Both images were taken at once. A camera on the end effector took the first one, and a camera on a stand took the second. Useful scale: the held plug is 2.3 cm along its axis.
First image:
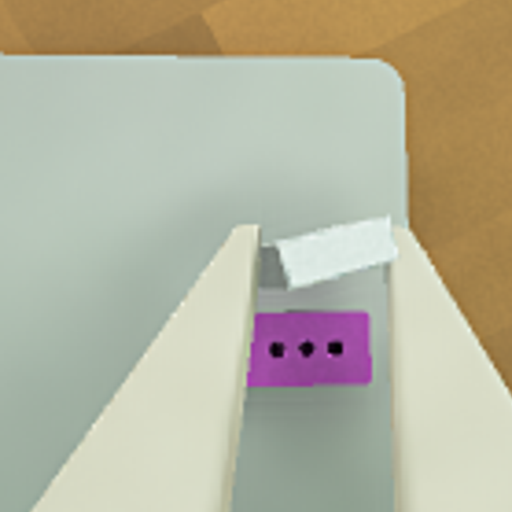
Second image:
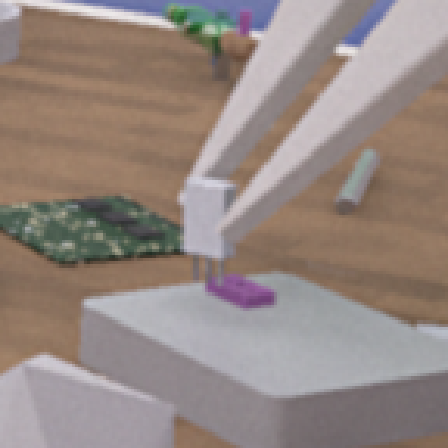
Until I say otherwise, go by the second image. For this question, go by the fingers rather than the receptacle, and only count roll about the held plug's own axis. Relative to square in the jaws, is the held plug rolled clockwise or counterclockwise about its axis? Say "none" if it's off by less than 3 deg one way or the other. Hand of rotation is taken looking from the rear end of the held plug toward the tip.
counterclockwise

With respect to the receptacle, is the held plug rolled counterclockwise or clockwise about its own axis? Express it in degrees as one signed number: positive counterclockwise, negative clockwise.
14

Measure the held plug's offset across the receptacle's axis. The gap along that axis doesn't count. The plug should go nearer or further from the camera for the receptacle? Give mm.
Further, 8.3 mm.

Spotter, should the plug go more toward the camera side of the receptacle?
No

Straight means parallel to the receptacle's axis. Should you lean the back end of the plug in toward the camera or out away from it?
toward
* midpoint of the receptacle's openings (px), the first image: (306, 349)
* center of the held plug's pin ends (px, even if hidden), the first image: (289, 256)
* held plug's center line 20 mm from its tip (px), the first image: (332, 253)
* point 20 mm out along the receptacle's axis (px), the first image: (335, 360)
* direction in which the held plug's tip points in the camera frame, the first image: [-0.20, 0.10, 0.97]
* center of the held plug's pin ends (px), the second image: (207, 283)
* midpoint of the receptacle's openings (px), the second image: (240, 285)
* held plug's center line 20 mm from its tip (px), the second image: (210, 196)
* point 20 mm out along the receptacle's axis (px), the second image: (247, 200)
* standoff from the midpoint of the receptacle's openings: 0.22 cm
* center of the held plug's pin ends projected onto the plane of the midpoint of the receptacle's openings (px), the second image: (207, 293)
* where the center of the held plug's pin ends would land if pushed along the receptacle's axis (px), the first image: (287, 257)
